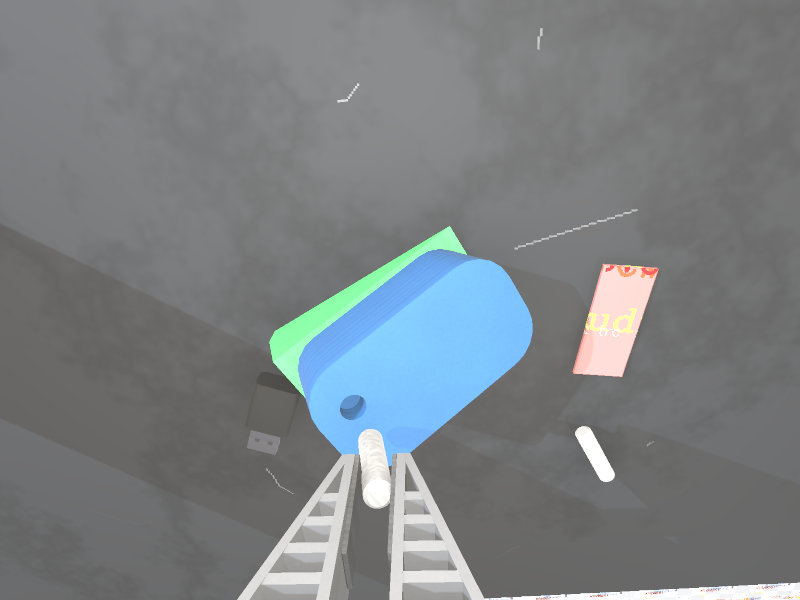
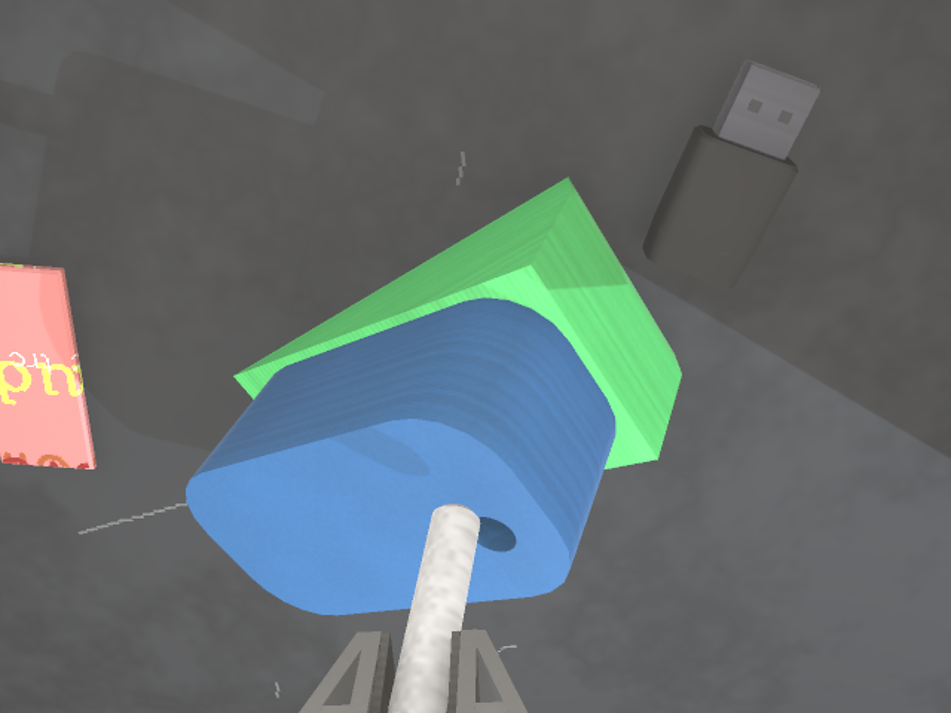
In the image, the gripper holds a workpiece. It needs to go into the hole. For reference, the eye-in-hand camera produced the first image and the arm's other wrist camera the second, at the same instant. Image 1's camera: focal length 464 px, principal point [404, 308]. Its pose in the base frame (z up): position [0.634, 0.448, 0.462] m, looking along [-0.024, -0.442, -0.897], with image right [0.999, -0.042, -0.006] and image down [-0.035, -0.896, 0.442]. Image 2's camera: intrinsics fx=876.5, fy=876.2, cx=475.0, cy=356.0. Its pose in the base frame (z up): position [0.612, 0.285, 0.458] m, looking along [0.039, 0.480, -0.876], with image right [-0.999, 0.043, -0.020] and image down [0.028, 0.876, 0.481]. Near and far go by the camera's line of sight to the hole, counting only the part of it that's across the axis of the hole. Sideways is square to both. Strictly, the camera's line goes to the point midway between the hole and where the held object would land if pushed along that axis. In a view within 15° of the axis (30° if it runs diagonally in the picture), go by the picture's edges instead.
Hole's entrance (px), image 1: [353, 407]
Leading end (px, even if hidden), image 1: [370, 439]
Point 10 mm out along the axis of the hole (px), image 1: [361, 423]
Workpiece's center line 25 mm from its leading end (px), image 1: [377, 486]
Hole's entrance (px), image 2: [491, 534]
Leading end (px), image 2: [457, 513]
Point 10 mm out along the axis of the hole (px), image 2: [467, 590]
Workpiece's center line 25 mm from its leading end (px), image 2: [420, 694]
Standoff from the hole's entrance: 4.0 mm
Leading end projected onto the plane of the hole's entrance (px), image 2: [467, 491]
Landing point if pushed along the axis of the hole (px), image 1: [366, 432]
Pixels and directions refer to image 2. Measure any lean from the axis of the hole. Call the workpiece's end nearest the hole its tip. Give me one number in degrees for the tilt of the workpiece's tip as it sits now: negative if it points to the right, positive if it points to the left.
+12.1°
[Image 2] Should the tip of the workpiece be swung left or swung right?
It should be swung right.
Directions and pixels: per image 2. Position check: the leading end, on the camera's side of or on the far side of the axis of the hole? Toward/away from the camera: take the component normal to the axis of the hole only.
Camera's side
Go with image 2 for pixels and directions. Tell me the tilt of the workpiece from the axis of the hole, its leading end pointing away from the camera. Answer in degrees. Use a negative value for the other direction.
-2.6
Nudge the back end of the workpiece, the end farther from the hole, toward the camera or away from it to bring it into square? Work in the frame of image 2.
Toward the camera
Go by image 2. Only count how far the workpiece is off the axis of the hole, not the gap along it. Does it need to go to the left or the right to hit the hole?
right
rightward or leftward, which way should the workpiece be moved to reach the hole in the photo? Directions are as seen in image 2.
rightward
